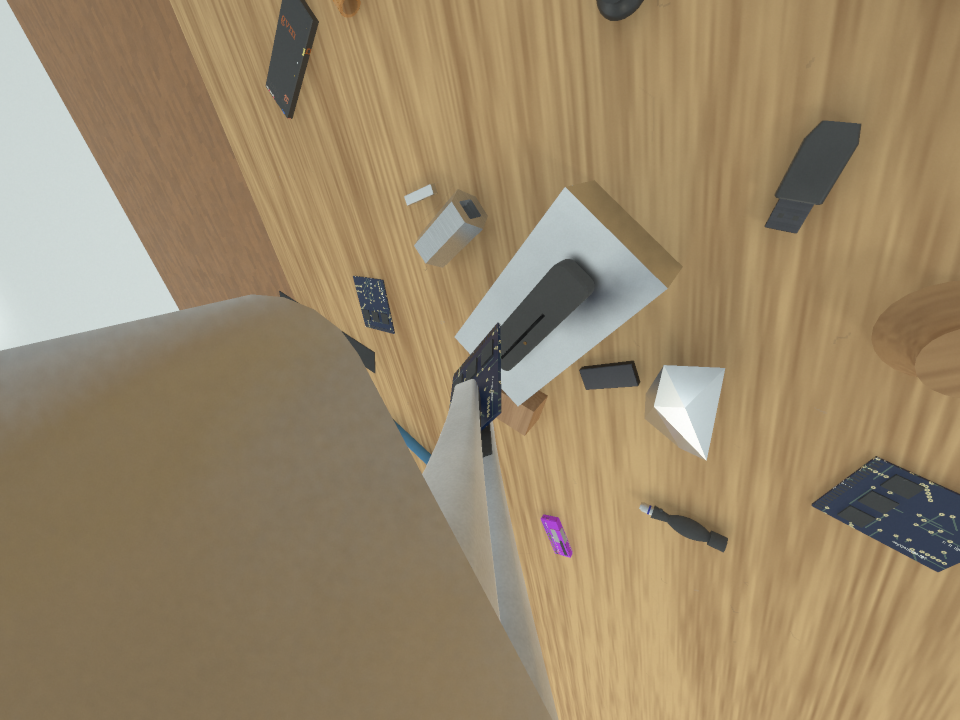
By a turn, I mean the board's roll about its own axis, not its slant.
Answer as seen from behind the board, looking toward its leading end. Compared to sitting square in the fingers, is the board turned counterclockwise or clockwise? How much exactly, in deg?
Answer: Counterclockwise, 33 deg

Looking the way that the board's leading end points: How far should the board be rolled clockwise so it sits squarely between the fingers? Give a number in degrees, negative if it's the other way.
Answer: 33

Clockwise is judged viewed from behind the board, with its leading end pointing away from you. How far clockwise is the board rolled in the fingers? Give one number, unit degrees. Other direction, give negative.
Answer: -33

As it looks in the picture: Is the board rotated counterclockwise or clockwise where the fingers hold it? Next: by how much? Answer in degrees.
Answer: Counterclockwise, 33 deg
